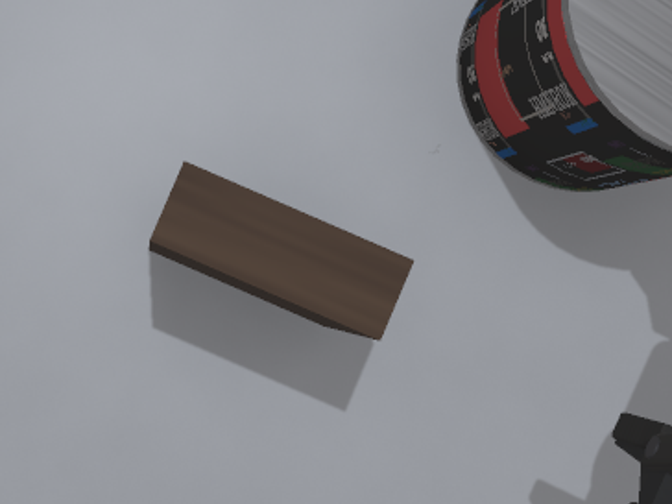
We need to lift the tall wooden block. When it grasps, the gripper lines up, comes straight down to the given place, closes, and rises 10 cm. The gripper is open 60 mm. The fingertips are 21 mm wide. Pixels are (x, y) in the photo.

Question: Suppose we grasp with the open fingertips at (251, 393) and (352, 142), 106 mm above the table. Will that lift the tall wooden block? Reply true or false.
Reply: false
